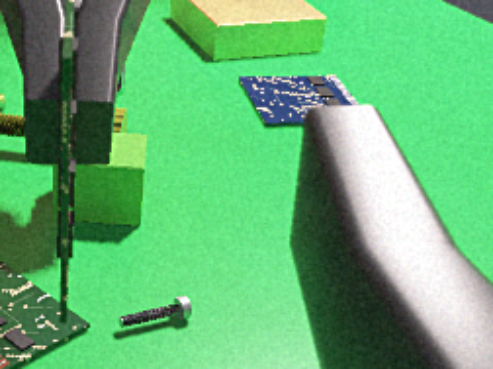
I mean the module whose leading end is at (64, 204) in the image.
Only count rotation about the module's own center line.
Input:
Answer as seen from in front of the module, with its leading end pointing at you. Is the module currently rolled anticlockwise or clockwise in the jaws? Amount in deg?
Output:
0°

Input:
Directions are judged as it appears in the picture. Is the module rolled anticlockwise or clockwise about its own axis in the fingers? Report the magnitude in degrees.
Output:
0°

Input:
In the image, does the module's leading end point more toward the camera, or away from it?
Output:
toward
